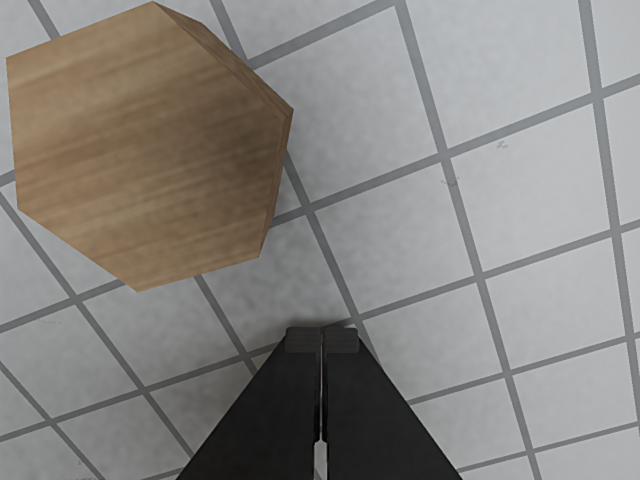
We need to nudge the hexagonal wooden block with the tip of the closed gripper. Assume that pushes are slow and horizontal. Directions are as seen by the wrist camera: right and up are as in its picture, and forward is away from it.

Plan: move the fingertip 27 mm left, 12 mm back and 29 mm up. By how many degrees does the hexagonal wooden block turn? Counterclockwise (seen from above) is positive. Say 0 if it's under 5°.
-23

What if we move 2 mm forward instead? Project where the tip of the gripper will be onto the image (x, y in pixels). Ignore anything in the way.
(321, 342)
